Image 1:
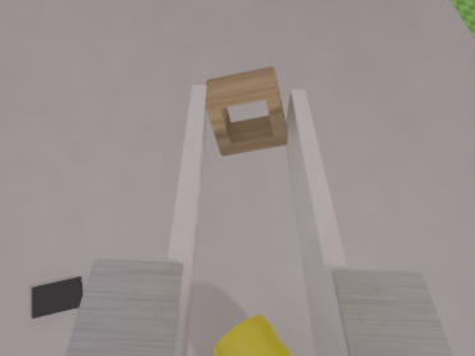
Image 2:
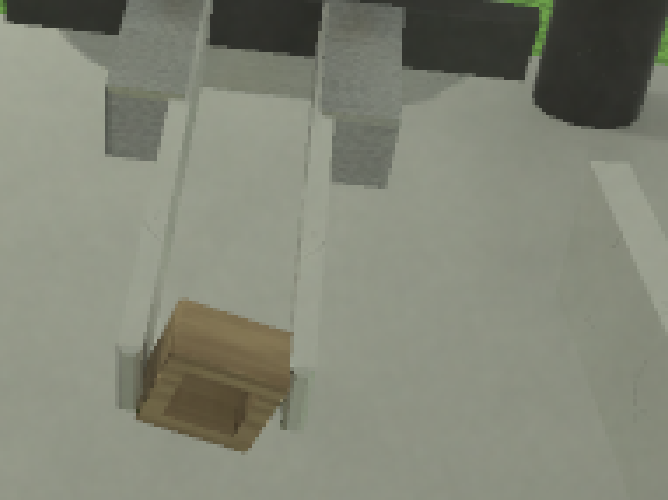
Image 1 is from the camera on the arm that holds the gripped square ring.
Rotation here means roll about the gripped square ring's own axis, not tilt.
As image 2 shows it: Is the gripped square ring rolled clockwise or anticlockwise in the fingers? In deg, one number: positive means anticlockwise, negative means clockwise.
-16
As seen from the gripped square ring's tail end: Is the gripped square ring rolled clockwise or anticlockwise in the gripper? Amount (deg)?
16 degrees anticlockwise
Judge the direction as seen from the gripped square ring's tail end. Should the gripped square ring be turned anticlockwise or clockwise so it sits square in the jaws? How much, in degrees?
16 degrees clockwise
